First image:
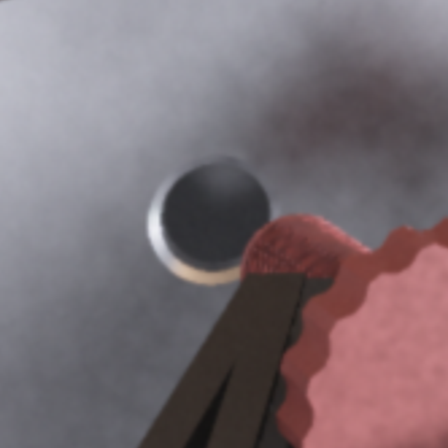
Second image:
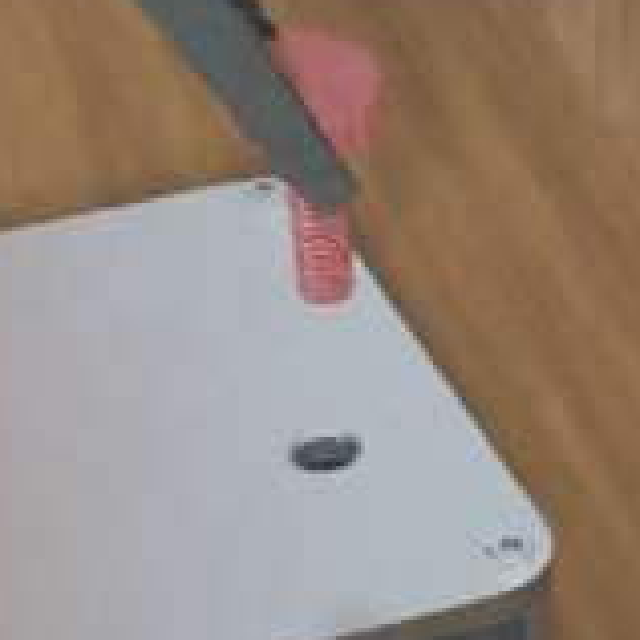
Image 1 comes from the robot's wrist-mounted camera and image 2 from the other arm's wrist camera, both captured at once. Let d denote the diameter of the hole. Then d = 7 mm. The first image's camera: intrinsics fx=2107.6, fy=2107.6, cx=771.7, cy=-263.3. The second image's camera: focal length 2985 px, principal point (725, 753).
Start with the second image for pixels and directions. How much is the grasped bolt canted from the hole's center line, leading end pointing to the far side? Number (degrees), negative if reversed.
+16

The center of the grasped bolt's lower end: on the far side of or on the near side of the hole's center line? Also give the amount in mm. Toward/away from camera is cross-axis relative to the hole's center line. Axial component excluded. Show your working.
Leading end at (326, 287), hole at (324, 450)
Gap along the axis ≈ 23.3 mm
Pushed straight in, it lands at (344, 474)
Its miss has a component of 25.4 px to the near side
Scale that way ≈ 5.15 px/mm
Offset = 25.4 / 5.15 = 4.9 mm
Final answer: Near side, 4.9 mm
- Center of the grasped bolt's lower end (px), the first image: (292, 266)
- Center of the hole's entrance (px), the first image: (215, 219)
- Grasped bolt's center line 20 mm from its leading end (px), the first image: (411, 360)
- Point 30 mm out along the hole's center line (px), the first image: (189, 335)
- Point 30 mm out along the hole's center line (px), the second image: (299, 207)
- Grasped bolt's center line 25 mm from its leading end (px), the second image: (307, 105)
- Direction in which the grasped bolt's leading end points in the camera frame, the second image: [-0.04, 0.57, 0.82]
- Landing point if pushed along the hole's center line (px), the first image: (295, 189)

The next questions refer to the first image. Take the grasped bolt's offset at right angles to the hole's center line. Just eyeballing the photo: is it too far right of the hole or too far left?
It's too far right.

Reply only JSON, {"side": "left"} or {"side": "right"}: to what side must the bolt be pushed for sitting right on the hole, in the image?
{"side": "left"}
